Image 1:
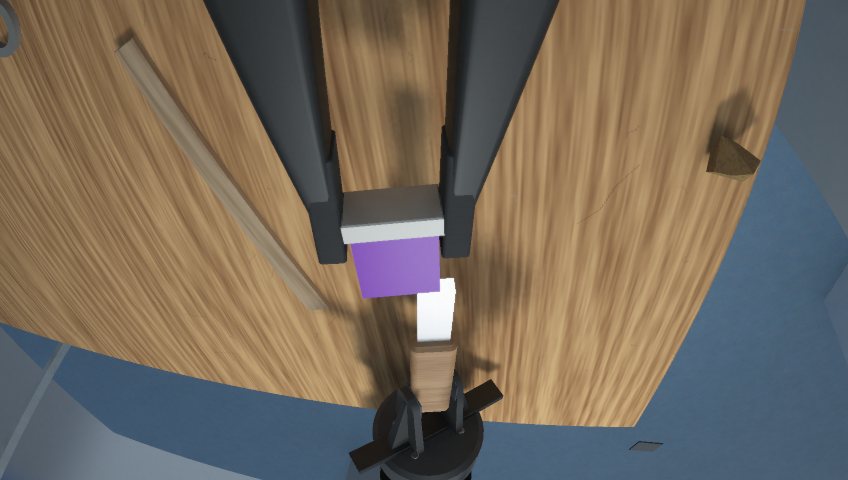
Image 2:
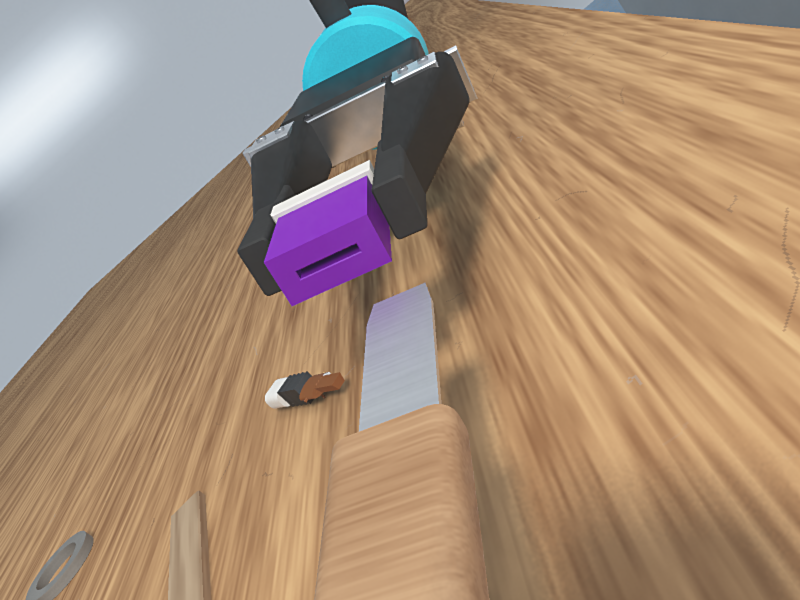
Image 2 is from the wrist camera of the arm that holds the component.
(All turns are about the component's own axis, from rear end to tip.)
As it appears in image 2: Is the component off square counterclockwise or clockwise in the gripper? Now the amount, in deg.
counterclockwise, 26 degrees
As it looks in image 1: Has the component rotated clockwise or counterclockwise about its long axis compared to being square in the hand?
clockwise
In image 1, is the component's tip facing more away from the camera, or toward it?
toward
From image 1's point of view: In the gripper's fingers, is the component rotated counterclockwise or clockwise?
clockwise
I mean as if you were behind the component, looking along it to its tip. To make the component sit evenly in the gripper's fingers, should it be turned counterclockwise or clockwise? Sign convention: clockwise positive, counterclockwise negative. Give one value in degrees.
+26
